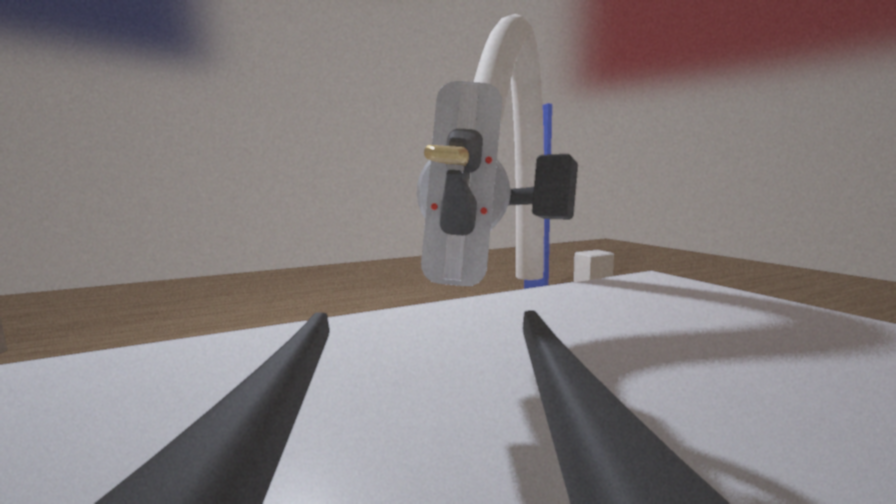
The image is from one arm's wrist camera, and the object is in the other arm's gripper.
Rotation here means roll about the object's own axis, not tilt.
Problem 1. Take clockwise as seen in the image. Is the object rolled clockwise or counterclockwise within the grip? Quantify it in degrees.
0°
